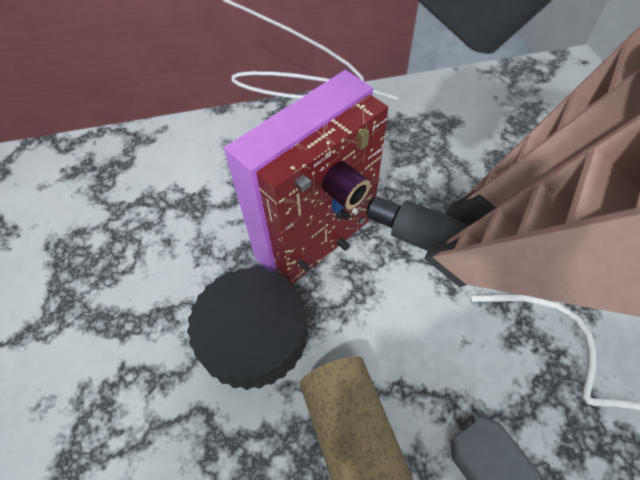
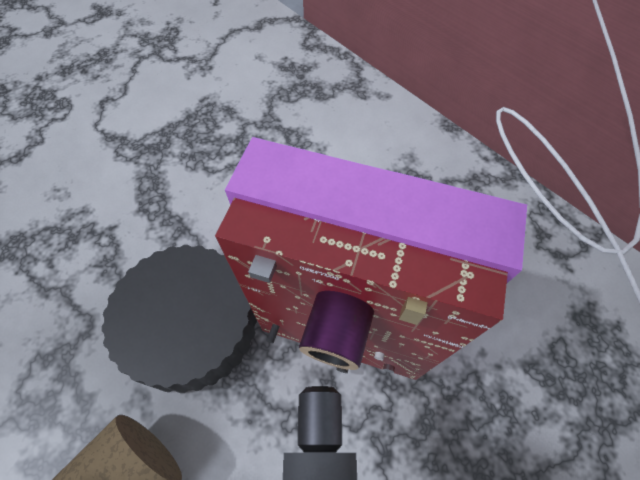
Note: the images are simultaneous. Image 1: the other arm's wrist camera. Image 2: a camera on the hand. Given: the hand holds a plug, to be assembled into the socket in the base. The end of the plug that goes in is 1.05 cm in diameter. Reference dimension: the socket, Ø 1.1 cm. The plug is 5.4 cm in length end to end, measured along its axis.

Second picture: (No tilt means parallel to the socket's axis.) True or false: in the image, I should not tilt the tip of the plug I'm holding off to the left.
True

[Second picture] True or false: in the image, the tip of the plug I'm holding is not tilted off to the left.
False

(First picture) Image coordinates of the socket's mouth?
(358, 194)

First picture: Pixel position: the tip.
(369, 206)

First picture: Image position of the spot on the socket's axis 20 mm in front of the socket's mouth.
(391, 221)

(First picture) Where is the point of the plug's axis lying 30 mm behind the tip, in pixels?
(434, 232)

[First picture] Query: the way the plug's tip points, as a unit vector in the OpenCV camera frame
[-0.87, -0.39, 0.29]

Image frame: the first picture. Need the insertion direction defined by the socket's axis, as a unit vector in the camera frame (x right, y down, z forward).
[-0.68, -0.61, 0.40]

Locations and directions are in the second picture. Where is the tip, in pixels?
(319, 388)

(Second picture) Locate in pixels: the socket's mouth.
(328, 358)

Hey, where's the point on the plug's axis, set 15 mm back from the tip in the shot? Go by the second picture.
(319, 457)

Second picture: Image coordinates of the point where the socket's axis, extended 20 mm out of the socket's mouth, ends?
(303, 444)

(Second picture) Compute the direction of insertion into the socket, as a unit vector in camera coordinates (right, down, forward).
[0.30, -0.84, 0.45]

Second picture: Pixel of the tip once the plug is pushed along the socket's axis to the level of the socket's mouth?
(328, 359)

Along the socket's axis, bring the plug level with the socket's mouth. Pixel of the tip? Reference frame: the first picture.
(357, 196)

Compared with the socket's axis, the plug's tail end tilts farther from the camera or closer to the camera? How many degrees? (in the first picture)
farther, 8°
